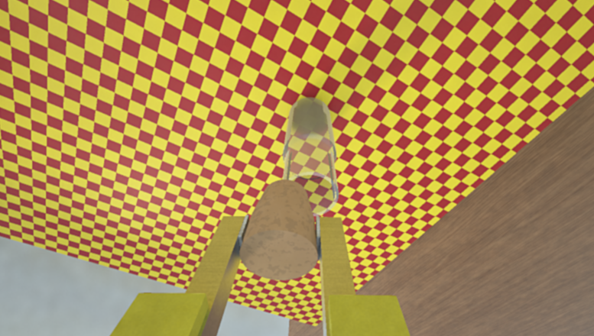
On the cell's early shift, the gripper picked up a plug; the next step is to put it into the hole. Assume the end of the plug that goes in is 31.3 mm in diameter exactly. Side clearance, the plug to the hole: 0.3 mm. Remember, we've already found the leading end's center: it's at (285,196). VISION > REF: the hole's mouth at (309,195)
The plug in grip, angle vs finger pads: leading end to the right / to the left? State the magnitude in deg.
0°
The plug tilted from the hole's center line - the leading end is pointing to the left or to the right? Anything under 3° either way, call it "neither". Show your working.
Leading end at (285,196)
30 mm back along its center line: (280,240)
If it were straight, that would be at (280,240)
The difference has a component of 0.0 px to the right
At about 2.21 px/mm, that's 0.0 / 2.21 = 0.0 mm
Its back end leans asin(0.0 / 30) = 0° that way
Answer: neither
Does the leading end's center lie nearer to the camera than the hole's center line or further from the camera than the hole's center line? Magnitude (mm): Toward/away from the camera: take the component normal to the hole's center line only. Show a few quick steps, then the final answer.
Leading end at (285,196), hole at (309,195)
Gap along the axis ≈ 17.3 mm
Pushed straight in, it lands at (287,178)
Its miss has a component of 16.1 px nearer to the camera
Scale that way ≈ 1.28 px/mm
Offset = 16.1 / 1.28 = 12.6 mm
Answer: 12.6 mm nearer
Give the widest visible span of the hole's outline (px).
50
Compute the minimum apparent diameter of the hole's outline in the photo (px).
39
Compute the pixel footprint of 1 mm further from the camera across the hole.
1.2
